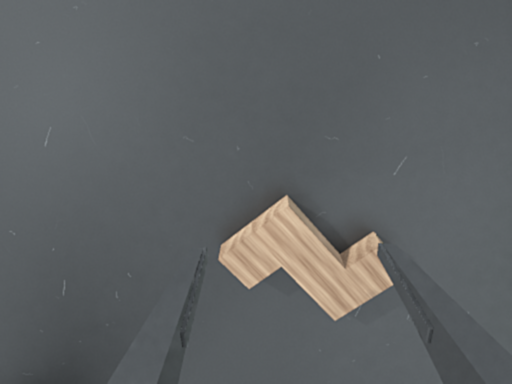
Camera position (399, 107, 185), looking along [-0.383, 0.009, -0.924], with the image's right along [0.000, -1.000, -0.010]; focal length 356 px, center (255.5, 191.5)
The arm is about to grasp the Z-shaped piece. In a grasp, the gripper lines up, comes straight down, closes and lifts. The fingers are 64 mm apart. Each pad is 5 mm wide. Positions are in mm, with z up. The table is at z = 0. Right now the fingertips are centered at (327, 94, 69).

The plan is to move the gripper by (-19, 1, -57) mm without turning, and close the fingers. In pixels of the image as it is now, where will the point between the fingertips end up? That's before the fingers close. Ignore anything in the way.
(280, 224)

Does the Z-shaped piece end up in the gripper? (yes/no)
no

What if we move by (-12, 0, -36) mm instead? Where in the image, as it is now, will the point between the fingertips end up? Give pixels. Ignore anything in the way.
(285, 232)

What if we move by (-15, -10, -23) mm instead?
(308, 252)

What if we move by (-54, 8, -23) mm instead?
(266, 320)

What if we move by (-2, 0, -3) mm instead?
(291, 251)

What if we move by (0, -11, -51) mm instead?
(304, 197)
